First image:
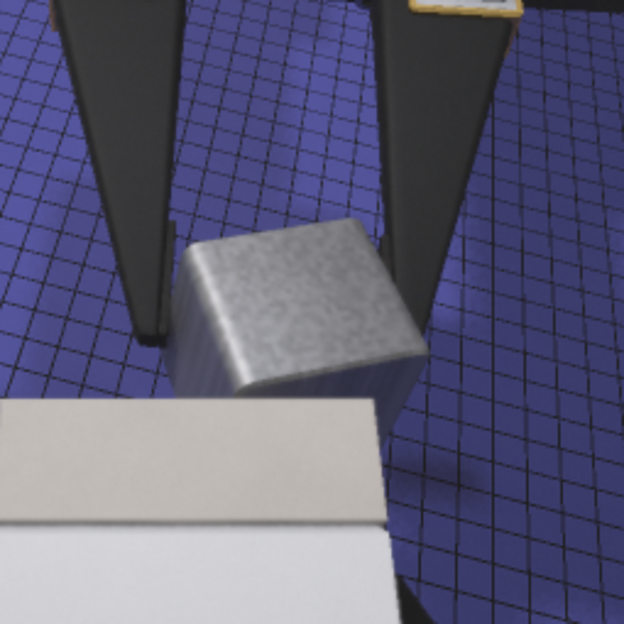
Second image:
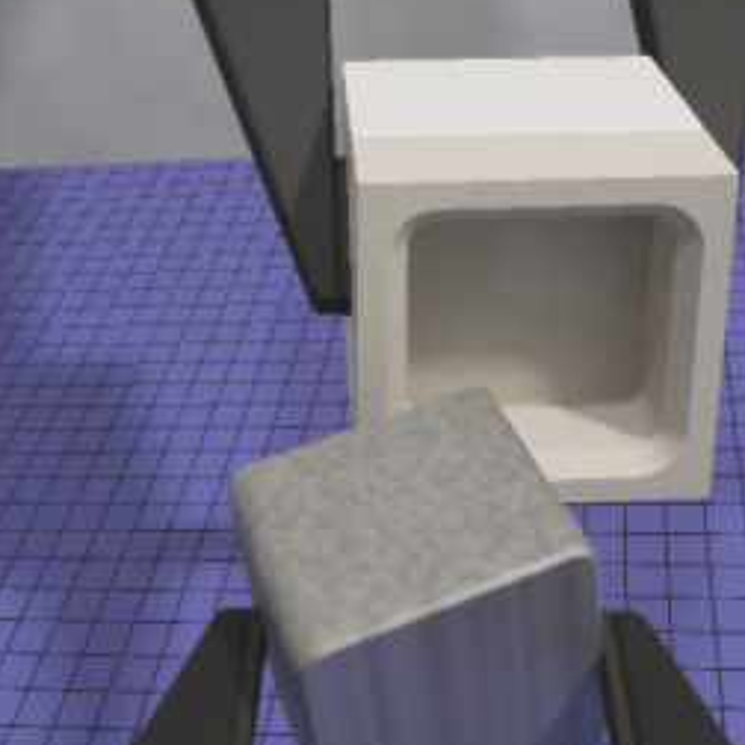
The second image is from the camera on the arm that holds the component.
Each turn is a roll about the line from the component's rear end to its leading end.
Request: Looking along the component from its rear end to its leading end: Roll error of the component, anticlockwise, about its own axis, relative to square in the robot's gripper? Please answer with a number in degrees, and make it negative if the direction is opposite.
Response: 7
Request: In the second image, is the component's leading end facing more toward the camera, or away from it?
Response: away
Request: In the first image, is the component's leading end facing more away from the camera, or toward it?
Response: toward
